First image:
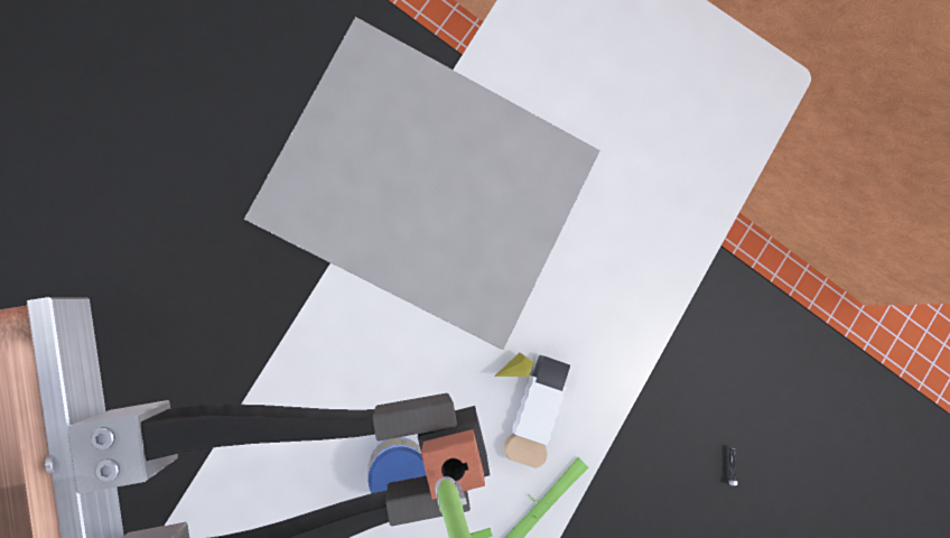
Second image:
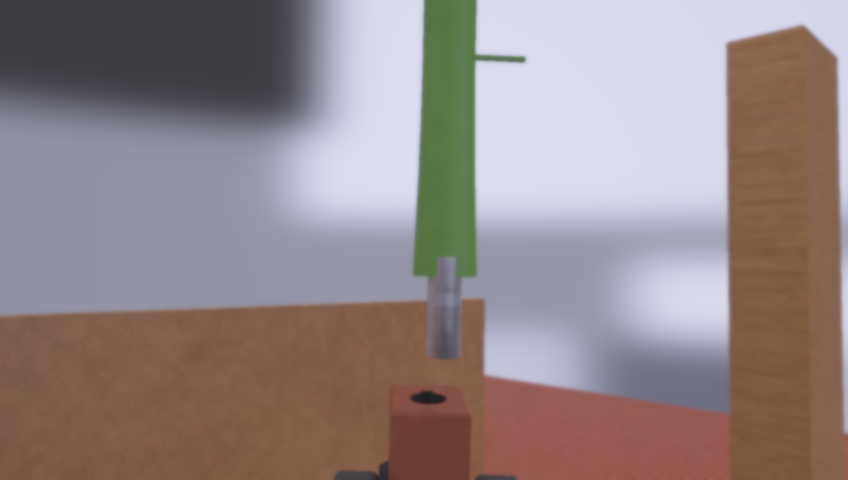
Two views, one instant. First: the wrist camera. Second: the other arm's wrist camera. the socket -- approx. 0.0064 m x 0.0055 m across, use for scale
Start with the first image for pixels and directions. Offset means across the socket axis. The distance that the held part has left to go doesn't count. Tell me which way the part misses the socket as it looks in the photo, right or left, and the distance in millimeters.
Left, 1.7 millimeters

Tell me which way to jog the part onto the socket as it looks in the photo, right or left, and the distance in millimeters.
Right, 1.7 millimeters

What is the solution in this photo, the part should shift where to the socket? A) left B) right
B

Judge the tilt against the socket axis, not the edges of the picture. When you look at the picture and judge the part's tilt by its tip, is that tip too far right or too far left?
The tip is too far left.

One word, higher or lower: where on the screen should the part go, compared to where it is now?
higher

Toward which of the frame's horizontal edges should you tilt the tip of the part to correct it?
Toward the top edge

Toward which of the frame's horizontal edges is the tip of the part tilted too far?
Toward the bottom edge

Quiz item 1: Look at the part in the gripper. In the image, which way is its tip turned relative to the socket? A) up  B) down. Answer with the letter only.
B
